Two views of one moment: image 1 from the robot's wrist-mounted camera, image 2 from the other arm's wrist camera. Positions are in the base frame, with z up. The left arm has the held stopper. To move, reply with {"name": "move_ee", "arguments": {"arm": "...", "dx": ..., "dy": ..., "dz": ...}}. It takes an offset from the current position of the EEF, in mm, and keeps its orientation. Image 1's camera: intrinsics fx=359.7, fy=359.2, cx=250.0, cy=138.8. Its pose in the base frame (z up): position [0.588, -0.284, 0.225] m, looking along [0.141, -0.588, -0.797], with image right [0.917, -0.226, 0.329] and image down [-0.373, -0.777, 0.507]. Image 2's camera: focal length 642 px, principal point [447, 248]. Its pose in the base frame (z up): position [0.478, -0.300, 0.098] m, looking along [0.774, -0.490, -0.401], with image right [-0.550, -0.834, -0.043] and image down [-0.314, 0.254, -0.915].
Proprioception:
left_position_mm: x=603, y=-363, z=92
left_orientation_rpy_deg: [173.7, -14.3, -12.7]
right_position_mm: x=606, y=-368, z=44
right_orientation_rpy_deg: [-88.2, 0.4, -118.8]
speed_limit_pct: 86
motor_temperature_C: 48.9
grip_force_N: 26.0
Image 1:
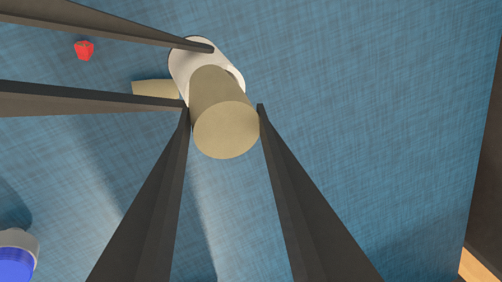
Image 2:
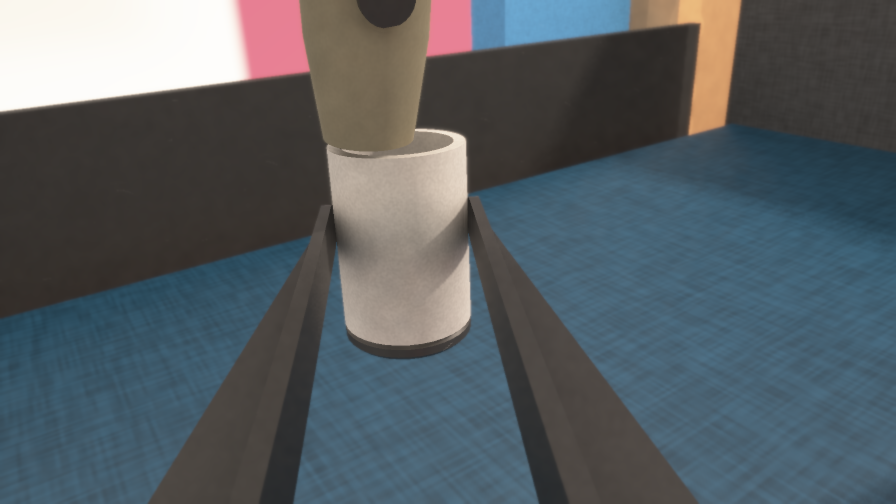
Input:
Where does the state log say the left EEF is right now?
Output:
x=603, y=-363, z=92
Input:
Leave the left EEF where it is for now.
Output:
{"name": "move_ee", "arguments": {"arm": "left", "dx": 0, "dy": 0, "dz": 0}}
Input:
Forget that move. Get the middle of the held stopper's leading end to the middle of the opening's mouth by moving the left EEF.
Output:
{"name": "move_ee", "arguments": {"arm": "left", "dx": 2, "dy": -8, "dz": -3}}
